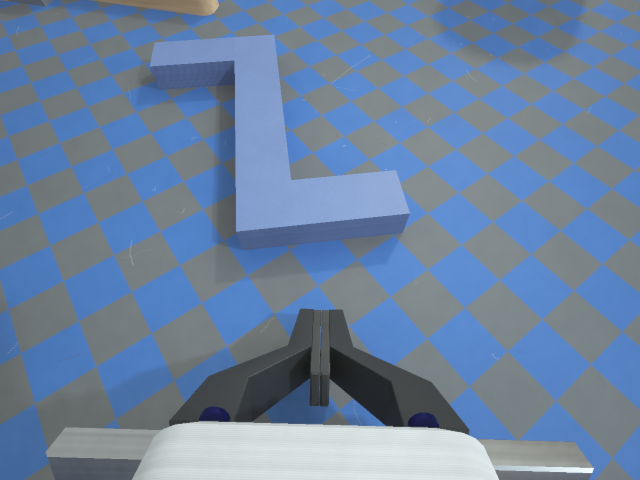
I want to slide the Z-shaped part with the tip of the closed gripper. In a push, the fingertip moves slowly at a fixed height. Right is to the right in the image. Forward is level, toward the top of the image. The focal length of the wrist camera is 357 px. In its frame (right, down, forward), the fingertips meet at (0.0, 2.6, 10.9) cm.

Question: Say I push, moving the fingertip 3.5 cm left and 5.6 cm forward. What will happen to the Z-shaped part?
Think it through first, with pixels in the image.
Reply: The push goes from (321, 323) to (231, 183).
In the image, it goes mostly up.
The center of mass is at (261, 124).
The push's line passes left of the center of mass.
Pushing up, left of the center of mass, turns it clockwise.
Answer: It slides, and turns clockwise by about 10° (seen from above).
